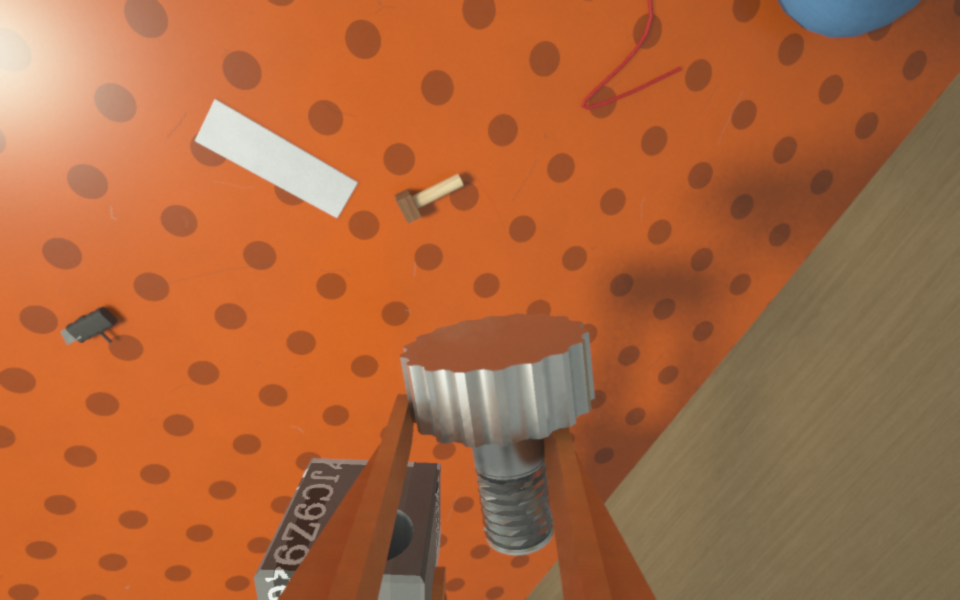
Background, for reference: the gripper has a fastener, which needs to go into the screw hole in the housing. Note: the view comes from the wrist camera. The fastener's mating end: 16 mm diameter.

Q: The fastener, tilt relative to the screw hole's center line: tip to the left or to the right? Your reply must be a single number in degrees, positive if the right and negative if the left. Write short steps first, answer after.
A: Tip at [519, 532]
30 mm back along its center line: [503, 409]
If it were straight, that would be at [529, 421]
The difference has a component of 23.3 px to the left
At about 4.8 px/mm, that's 23.3 / 4.8 = 4.9 mm
Its back end leans asin(4.9 / 30) = 9° that way, so its tip points to the right
Answer: 9
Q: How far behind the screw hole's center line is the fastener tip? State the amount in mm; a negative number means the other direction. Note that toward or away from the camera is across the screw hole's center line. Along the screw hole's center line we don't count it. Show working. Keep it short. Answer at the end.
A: Tip at [519, 532], screw hole at [377, 533]
Gap along the axis ≈ 1.9 mm
Pushed straight in, it lands at [519, 539]
Its miss has a component of 7.8 px toward the viewer
Scale that way ≈ 3.5 px/mm
Offset = 7.8 / 3.5 = 2.2 mm
Answer: -2.2
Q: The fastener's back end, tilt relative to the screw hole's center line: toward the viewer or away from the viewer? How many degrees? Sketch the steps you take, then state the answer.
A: Tip at [519, 532]
30 mm back along its center line: [503, 409]
If it were straight, that would be at [529, 421]
The difference has a component of 15.2 px away from the viewer
At about 2.84 px/mm, that's 15.2 / 2.84 = 5.4 mm
Its back end leans asin(5.4 / 30) = 10° that way, so its tip points toward the viewer
Answer: away, 10°
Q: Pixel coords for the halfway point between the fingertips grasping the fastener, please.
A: [479, 411]
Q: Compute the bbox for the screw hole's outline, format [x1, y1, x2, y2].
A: [340, 506, 413, 563]
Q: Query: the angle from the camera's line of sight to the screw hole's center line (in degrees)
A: 44°
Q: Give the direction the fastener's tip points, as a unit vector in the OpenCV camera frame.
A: [0.13, 0.97, 0.22]
